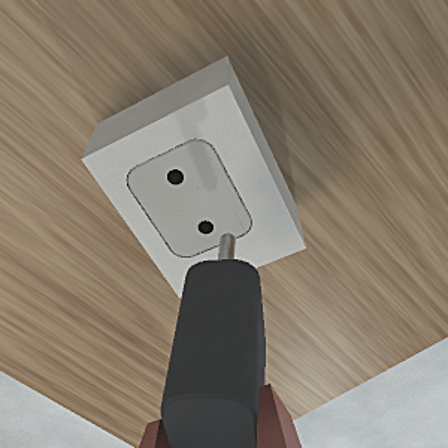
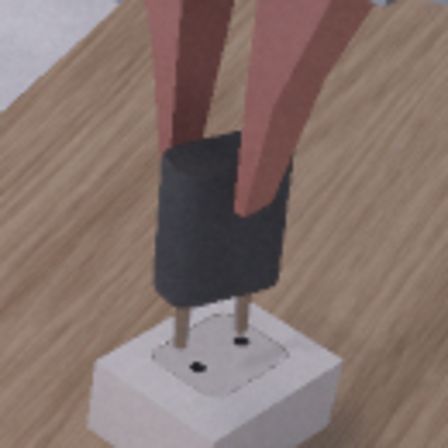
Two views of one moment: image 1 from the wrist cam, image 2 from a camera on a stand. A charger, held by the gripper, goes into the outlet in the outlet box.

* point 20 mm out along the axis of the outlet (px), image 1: x=188, y=240
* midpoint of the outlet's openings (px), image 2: x=219, y=354
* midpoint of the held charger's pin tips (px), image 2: x=210, y=338
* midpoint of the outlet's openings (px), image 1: x=191, y=203
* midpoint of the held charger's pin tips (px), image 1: x=231, y=265

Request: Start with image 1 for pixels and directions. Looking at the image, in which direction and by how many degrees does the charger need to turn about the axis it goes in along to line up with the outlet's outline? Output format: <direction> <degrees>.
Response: counterclockwise 20

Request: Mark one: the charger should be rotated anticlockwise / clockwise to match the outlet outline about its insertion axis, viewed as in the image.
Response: anticlockwise

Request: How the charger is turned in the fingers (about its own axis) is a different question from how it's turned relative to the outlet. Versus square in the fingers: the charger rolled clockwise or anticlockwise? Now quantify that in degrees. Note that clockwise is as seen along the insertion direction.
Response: clockwise, 20°
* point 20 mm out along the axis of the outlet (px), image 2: x=230, y=300
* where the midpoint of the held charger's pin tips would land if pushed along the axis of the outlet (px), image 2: x=201, y=385
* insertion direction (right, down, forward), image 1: [0.00, -0.63, 0.78]
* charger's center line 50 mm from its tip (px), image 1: x=218, y=410
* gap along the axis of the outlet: 0.0173 m
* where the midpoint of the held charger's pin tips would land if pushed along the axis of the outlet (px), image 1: x=230, y=232
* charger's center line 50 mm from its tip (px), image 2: x=224, y=183

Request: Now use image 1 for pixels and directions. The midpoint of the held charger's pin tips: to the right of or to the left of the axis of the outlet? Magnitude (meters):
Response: right, 0.0123 m

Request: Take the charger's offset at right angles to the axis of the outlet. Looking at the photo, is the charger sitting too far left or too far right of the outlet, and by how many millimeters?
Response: Too far right, 12.3 mm

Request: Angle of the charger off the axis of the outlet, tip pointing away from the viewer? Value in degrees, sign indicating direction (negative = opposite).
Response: -2

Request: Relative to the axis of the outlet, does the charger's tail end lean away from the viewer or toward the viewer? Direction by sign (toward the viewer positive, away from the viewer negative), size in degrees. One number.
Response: -2

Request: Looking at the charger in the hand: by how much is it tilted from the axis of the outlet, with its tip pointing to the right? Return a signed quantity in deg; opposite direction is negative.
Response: +4

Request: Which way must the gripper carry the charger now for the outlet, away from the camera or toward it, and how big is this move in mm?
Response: Toward the camera, 10.0 mm.

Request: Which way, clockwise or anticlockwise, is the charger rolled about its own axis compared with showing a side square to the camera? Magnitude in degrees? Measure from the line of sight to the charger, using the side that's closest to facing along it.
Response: anticlockwise, 10°

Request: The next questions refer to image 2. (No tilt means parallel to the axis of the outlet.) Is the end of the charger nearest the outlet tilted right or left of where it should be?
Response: right

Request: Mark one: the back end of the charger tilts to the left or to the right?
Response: left
